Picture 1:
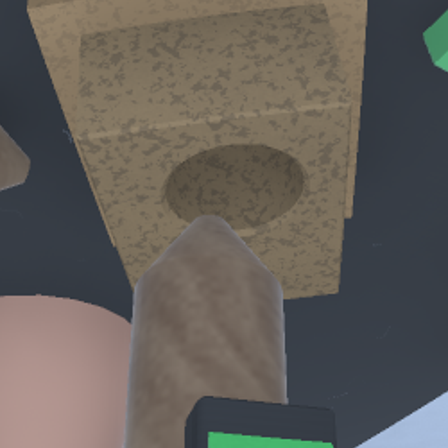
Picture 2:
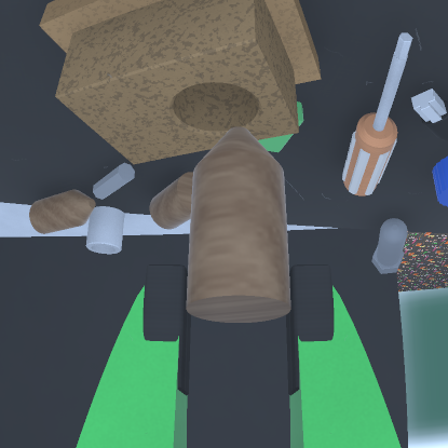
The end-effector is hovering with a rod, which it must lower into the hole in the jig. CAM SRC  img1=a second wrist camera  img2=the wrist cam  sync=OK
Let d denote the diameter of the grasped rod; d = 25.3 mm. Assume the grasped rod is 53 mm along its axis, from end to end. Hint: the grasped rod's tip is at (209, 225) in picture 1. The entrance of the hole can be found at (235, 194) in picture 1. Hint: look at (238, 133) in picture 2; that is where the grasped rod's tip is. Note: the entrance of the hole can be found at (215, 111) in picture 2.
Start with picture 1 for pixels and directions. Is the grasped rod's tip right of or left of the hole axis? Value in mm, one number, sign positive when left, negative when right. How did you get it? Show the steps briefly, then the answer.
Tip at (209, 225), hole at (235, 194)
Gap along the axis ≈ 14.0 mm
Pushed straight in, it lands at (203, 166)
Its miss has a component of 28.8 px left
Scale that way ≈ 5.09 px/mm
Offset = 28.8 / 5.09 = 5.7 mm
Final answer: 5.7
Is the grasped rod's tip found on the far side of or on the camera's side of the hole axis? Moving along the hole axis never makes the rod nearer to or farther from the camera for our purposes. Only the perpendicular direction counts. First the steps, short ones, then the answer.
Picture 1: tip at (209, 225), hole at (235, 194)
Picture 2: tip at (238, 133), hole at (215, 111)
Let g be the gap along the axis, d the offset away from picture 1's camera, and s the offset to the right in picture 1
s ≈ -5.7 mm
In picture 1 it looks 5.0 mm out along the axis: 0.79 g + 0.61 d + 0.01 s = 5.0
In picture 2 it looks 7.0 mm across the axis (right is positive): -0.93 d + 0.37 s = 7.0
Solving: g = 14.0 mm, d = -9.8 mm
Final answer: Camera's side
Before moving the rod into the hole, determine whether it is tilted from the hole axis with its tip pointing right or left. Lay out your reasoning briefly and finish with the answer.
Tip at (209, 225)
30 mm back along its center line: (207, 375)
If it were straight, that would be at (224, 376)
The difference has a component of 16.6 px left
At about 6.22 px/mm, that's 16.6 / 6.22 = 2.7 mm
Its back end leans asin(2.7 / 30) = 5° that way, so its tip points right
Final answer: Right
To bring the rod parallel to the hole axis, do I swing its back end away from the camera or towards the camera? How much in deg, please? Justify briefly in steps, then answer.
If it were straight, the rod would be seen about 54° from end-on
It's seen about 53° from end-on
Its back end leans 54 - 53 = 1° towards the camera, so its tip points away from the camera
Final answer: Away, 1°
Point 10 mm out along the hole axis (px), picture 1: (240, 234)
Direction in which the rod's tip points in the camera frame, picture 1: [0.00, -0.86, 0.50]
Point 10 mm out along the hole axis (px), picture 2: (214, 136)
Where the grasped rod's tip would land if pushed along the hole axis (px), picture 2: (238, 95)
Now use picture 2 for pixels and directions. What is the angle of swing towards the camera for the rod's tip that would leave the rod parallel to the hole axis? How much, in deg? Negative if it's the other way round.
5
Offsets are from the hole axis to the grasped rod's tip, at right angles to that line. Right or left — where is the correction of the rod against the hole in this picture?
Left
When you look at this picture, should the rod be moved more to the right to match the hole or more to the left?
left
